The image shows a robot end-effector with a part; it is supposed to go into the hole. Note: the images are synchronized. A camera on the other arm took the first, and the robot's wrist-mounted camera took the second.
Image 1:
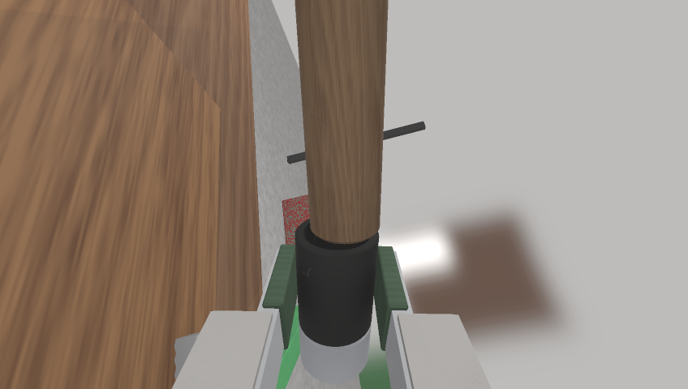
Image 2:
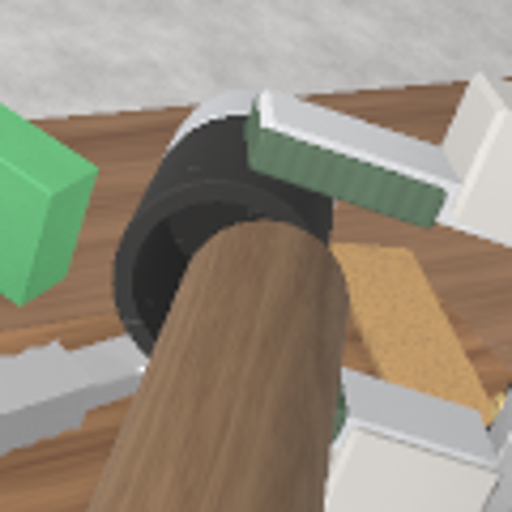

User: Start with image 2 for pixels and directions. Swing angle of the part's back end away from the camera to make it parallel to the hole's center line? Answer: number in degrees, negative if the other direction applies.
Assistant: -2.4

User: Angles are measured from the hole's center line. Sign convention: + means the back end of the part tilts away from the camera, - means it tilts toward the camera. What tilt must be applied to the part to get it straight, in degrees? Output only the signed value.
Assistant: -2.4

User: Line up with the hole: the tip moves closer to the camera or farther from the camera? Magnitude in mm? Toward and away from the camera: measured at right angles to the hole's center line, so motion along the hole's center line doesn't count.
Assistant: 1.7 mm farther

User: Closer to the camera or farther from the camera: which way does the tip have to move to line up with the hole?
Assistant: farther

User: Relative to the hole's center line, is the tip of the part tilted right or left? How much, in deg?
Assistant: 1.2° right
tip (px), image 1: [345, 228]
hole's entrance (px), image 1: [337, 231]
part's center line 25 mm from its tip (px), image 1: [343, 146]
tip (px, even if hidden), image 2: [265, 297]
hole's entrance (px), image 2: [217, 286]
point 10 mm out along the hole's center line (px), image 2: [209, 313]
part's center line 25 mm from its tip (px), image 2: [243, 381]
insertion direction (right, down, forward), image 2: [0.15, -0.46, 0.88]
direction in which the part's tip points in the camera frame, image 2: [0.18, -0.49, 0.85]
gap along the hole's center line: 4.3 mm
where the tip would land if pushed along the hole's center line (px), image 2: [267, 286]
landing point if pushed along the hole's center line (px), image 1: [344, 240]
